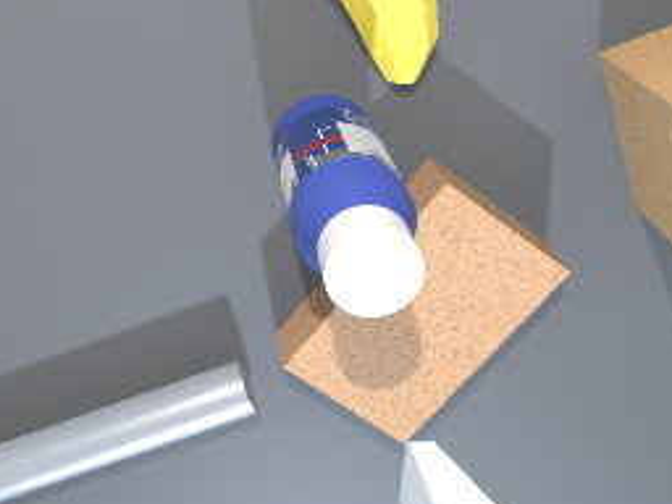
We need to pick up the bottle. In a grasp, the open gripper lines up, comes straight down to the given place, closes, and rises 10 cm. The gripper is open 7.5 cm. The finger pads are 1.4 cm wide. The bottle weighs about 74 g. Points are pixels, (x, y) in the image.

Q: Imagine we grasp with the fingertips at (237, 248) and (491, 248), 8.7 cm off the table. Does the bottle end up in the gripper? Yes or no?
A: Yes
